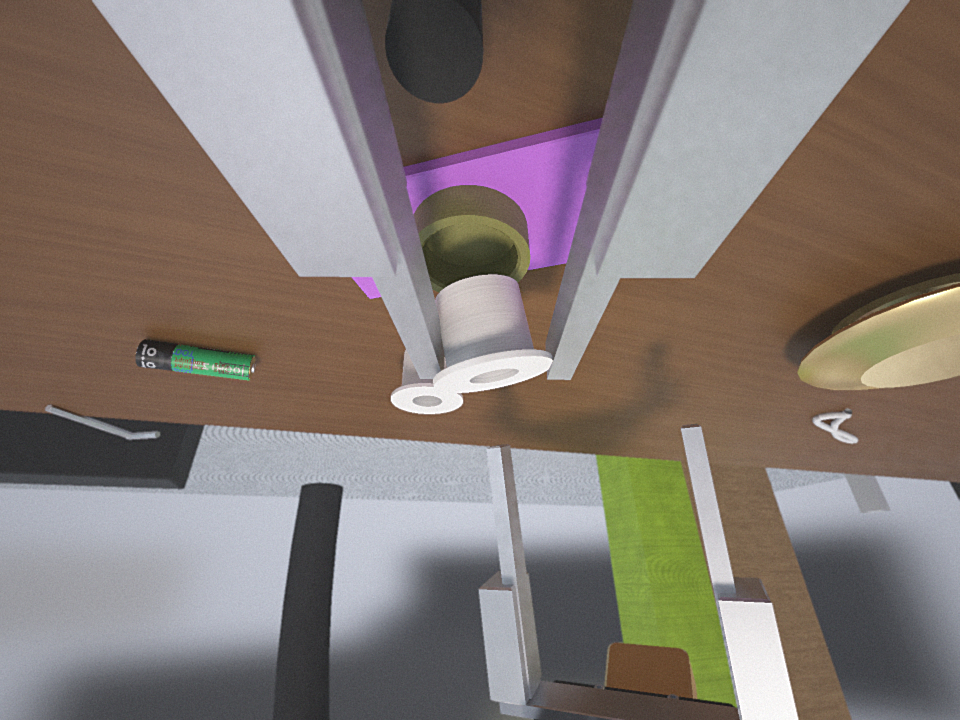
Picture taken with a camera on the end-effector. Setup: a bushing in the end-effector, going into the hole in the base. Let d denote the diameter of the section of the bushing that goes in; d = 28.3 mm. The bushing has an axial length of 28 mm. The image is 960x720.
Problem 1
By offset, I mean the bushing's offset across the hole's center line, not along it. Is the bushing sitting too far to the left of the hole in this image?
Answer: No
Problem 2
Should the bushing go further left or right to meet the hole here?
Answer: left
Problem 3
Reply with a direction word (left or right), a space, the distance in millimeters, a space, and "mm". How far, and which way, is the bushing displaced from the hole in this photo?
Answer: right 2.4 mm
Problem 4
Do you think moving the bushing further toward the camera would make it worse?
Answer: No
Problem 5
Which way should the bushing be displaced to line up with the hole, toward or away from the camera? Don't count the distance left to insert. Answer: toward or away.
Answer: toward
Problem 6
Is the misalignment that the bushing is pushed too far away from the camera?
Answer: Yes
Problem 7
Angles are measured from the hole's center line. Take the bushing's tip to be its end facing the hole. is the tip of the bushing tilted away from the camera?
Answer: no
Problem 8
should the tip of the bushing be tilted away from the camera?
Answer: yes
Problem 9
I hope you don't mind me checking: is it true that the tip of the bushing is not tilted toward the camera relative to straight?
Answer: No
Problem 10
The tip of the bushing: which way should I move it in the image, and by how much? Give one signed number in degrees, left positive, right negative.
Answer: -10°
